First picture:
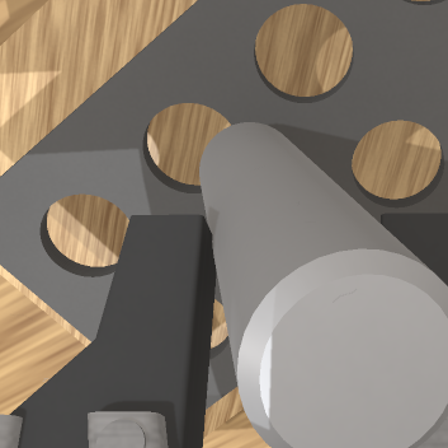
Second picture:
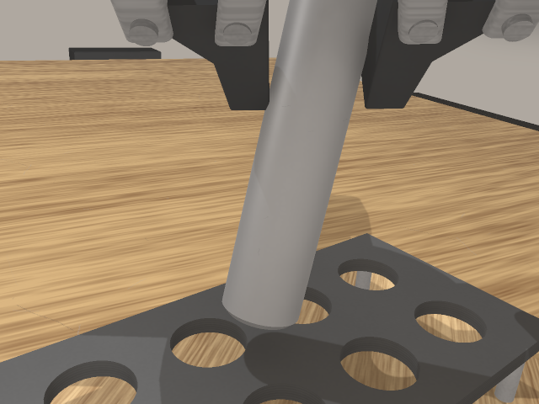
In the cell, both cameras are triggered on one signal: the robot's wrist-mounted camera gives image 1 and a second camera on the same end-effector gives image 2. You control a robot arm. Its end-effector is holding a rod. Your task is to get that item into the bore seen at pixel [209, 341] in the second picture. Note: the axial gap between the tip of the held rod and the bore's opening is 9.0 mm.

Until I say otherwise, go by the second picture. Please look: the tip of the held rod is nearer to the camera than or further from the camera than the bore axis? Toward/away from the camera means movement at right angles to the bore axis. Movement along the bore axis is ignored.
Nearer
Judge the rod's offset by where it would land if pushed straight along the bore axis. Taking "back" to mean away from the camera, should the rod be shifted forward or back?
back
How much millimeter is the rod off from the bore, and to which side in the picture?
11.3 mm to the right
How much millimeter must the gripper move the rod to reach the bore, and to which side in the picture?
11.3 mm to the left
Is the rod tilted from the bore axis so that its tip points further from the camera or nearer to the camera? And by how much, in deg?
11 deg nearer
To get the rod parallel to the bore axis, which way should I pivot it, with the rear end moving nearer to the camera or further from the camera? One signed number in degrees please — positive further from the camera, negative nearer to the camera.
-11
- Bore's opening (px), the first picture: x=191, y=149
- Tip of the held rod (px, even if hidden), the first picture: x=249, y=170
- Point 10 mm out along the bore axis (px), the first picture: x=183, y=168
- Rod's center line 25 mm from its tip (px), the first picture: x=265, y=199
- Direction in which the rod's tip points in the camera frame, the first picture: [-0.23, -0.21, 0.95]
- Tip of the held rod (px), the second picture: x=259, y=313
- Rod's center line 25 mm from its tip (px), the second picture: x=284, y=208
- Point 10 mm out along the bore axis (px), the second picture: x=209, y=304
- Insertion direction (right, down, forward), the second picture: [-0.05, 0.92, 0.38]
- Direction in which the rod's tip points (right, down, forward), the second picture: [-0.22, 0.96, 0.19]
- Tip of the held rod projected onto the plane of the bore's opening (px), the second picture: x=257, y=346
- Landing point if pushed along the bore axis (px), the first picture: x=252, y=153
